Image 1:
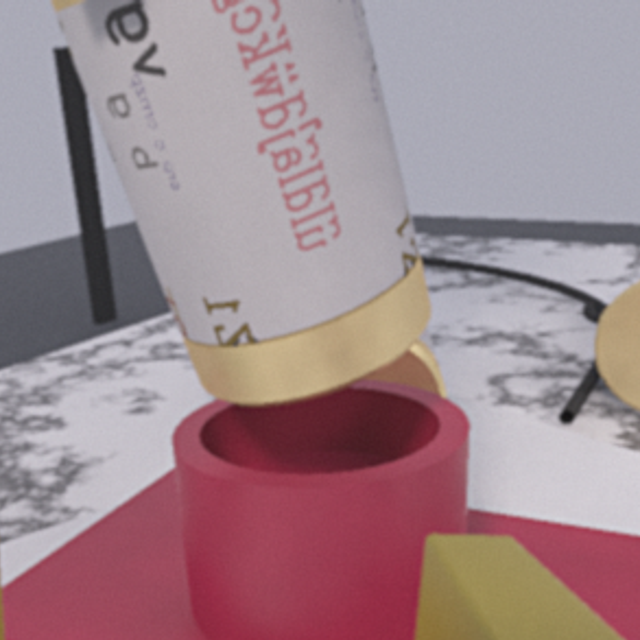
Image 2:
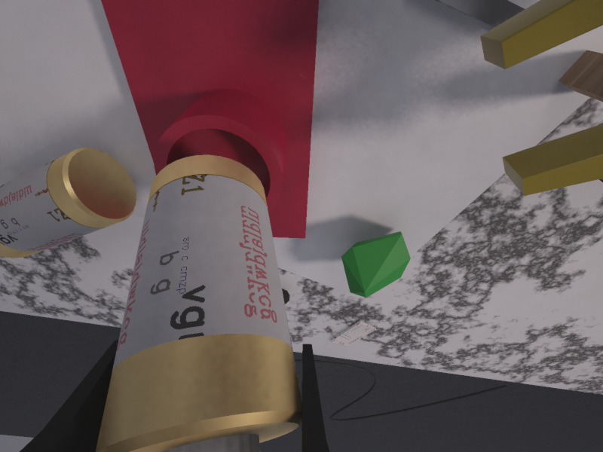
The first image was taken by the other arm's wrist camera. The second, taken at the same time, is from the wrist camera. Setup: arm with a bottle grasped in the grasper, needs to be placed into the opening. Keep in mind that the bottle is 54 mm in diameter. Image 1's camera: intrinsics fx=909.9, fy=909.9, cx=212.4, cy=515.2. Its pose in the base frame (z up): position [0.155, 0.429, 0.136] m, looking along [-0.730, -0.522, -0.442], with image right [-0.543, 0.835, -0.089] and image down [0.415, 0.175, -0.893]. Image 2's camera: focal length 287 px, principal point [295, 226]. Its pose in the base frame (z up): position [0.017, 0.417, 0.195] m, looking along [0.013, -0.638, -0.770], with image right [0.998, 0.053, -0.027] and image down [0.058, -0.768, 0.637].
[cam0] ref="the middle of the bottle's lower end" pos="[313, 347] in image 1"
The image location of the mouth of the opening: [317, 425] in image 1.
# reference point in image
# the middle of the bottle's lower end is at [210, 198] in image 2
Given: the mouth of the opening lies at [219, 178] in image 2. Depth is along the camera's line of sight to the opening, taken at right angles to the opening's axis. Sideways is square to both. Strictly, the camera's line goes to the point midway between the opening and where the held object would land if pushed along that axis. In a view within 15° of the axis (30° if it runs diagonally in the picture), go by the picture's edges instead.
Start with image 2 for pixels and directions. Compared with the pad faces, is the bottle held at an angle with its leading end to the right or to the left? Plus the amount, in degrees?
Left, 12°
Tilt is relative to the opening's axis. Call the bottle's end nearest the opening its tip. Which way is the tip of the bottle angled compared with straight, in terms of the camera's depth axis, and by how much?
Toward the camera, 2°
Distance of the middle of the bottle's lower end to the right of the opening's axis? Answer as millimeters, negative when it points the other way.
0.2
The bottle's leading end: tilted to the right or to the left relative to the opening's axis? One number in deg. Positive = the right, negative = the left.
-15
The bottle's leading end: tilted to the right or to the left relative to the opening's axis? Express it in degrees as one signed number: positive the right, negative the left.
-15
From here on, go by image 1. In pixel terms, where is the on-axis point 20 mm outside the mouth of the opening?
[314, 342]
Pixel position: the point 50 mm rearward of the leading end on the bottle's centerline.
[244, 124]
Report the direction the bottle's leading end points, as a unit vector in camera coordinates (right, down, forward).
[0.33, 0.79, 0.51]
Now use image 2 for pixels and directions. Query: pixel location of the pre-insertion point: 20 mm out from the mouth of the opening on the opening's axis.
[209, 199]
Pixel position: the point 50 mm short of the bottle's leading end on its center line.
[210, 285]
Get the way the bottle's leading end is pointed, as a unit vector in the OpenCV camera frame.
[-0.19, -0.74, 0.64]
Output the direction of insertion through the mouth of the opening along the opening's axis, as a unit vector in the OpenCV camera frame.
[0.03, -0.64, 0.77]
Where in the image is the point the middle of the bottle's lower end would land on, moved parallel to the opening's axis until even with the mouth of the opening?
[219, 179]
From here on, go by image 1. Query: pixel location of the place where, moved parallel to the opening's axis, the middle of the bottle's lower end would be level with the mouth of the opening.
[317, 425]
